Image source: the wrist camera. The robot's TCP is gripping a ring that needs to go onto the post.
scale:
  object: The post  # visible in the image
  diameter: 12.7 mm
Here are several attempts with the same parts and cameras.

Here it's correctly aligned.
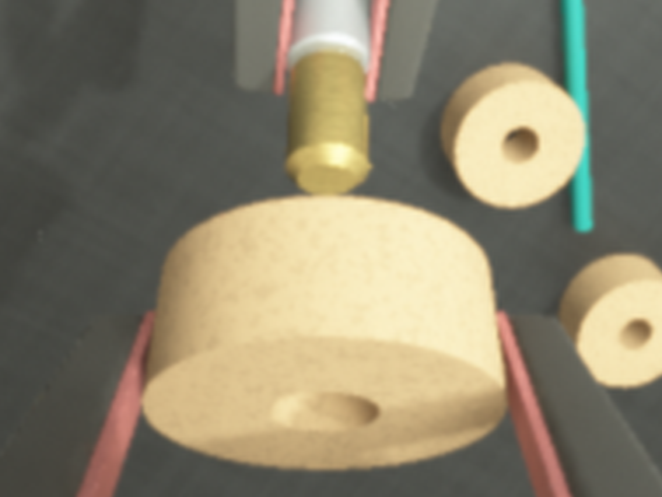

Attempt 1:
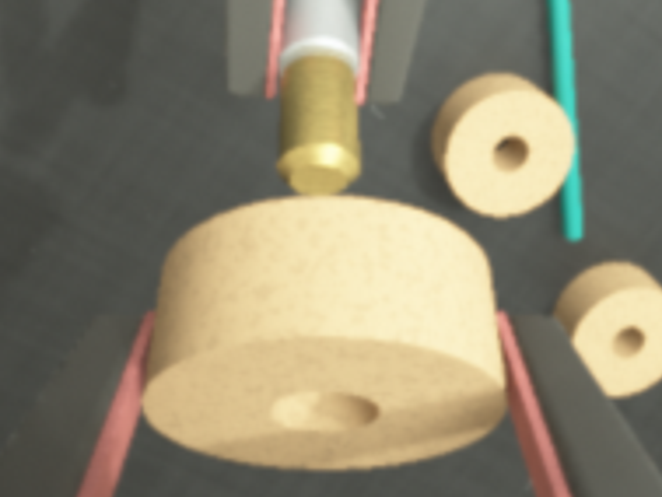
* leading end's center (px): (326, 282)

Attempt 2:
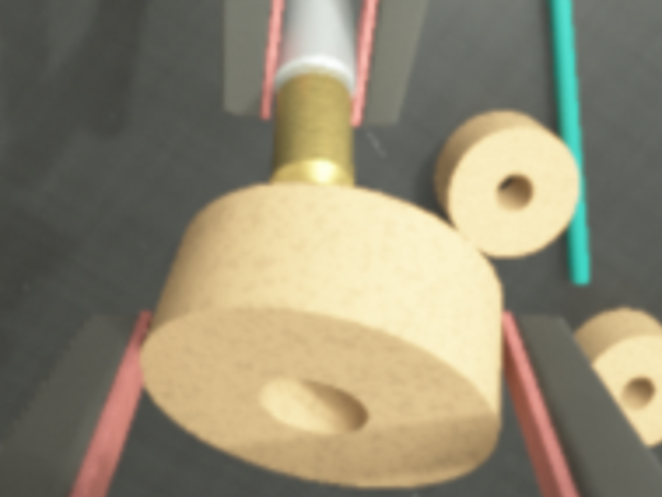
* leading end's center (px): (337, 284)

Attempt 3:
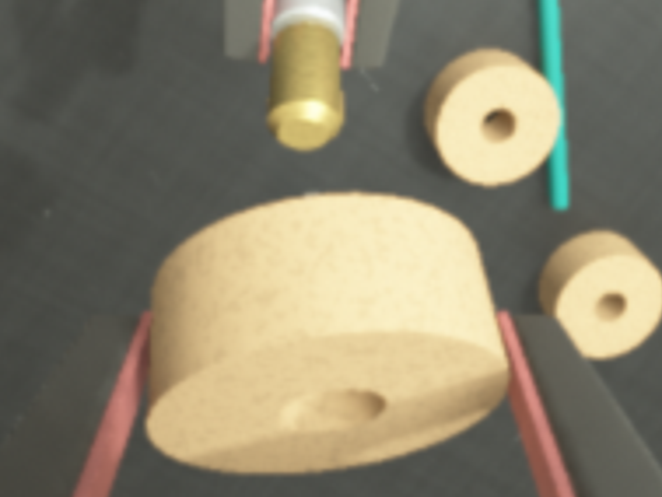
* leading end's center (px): (318, 282)

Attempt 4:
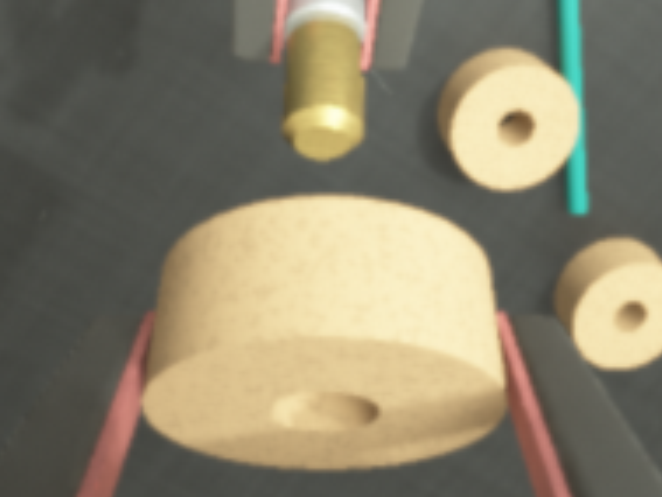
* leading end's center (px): (326, 282)

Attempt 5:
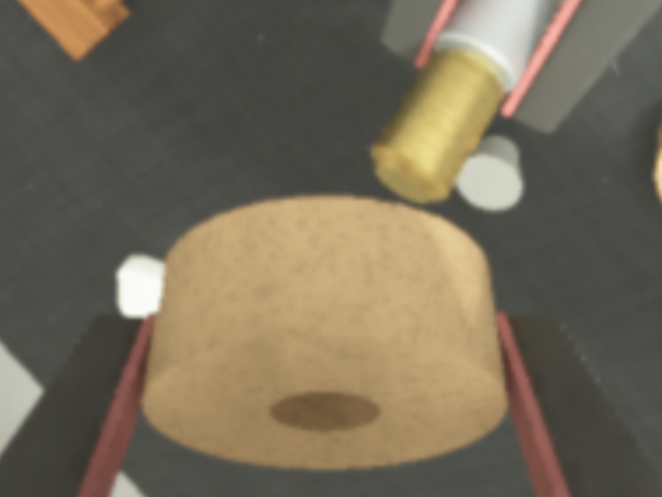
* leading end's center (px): (326, 282)

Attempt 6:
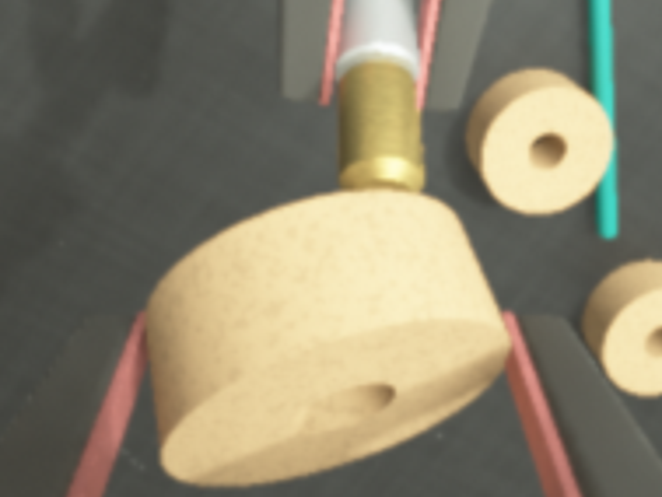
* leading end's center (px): (309, 284)

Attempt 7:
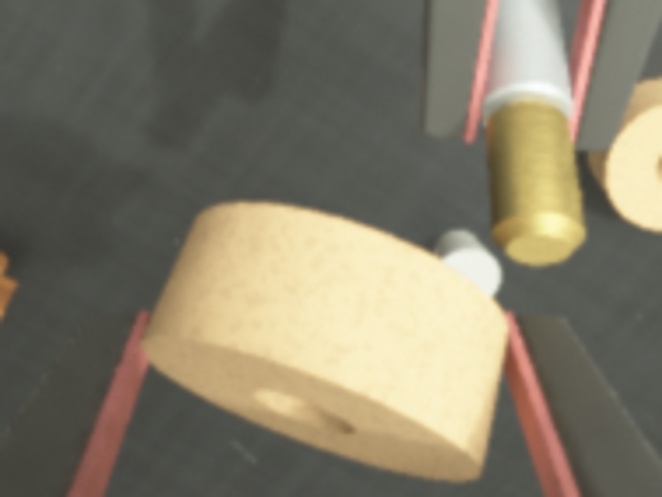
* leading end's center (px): (345, 283)
